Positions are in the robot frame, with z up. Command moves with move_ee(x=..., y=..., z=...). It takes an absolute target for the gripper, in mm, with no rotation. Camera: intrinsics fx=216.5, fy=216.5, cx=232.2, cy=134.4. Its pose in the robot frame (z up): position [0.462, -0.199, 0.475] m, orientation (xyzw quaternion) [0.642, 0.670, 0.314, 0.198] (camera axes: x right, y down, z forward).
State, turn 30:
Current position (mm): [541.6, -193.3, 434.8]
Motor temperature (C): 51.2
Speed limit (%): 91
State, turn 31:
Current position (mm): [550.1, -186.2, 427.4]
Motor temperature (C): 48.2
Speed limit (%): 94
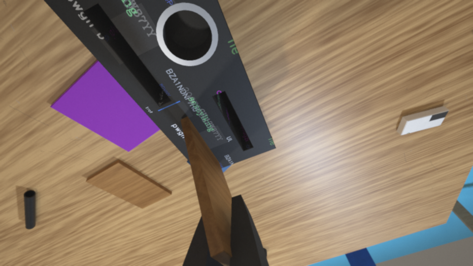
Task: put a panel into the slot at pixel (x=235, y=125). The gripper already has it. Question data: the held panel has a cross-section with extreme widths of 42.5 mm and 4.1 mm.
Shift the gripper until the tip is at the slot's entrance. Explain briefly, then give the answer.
Now at [550.1, -186.2, 427.4]
Move by [-13.4, 18.2, -0.6]
x: 550.1 - 13.4 = 536.7
y: -186.2 + 18.2 = -168.0
z: 427.4 - 0.6 = 426.8
Answer: move_ee(x=536.7, y=-168.0, z=426.8)
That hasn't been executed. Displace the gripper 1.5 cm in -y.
move_ee(x=550.1, y=-201.2, z=427.4)
